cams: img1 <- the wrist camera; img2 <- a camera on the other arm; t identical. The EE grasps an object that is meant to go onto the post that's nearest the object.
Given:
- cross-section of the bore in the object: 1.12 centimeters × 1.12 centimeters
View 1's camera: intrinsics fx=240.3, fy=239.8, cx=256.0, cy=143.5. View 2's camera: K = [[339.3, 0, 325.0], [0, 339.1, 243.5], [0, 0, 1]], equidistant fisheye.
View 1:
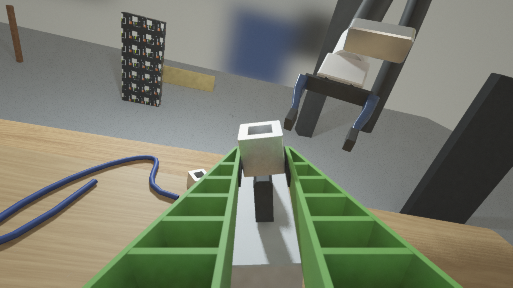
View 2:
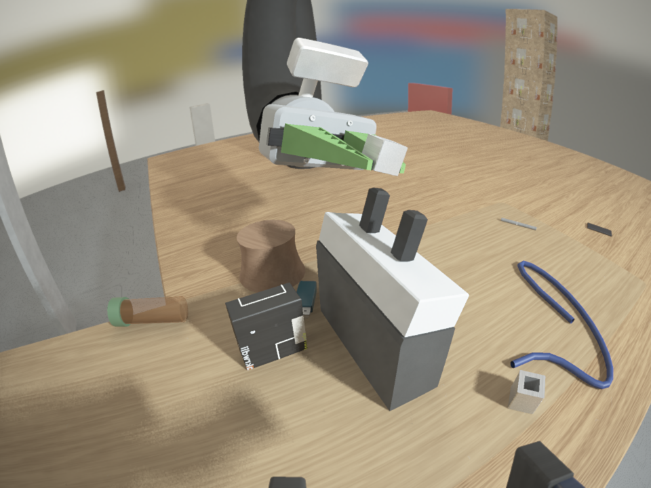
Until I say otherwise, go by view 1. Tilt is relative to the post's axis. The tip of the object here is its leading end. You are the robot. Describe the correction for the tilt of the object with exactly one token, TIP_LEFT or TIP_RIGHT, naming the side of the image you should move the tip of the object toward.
TIP_LEFT

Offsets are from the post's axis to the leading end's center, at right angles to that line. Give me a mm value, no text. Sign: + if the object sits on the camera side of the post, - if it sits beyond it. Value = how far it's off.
6

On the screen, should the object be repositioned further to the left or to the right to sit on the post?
It should be repositioned further to the left.

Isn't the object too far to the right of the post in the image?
Yes
